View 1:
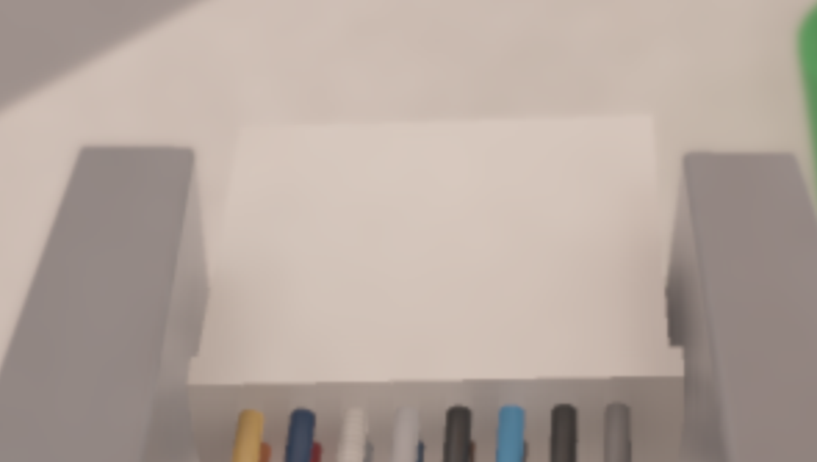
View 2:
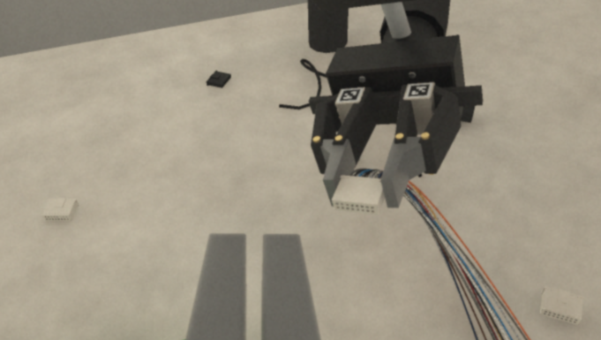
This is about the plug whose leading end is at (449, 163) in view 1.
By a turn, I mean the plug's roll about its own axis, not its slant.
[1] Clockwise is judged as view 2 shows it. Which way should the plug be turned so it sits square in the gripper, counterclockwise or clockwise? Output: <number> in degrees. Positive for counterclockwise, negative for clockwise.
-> +5.0
